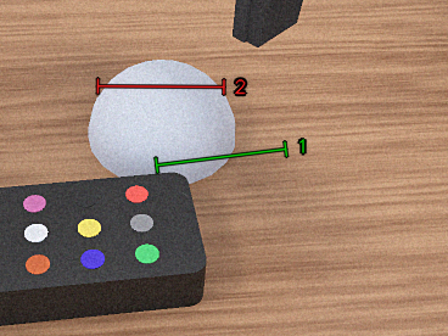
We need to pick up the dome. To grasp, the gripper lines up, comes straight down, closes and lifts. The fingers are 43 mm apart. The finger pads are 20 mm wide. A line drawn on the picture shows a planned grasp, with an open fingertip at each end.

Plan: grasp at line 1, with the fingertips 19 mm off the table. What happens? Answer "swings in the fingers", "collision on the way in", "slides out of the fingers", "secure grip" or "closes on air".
closes on air
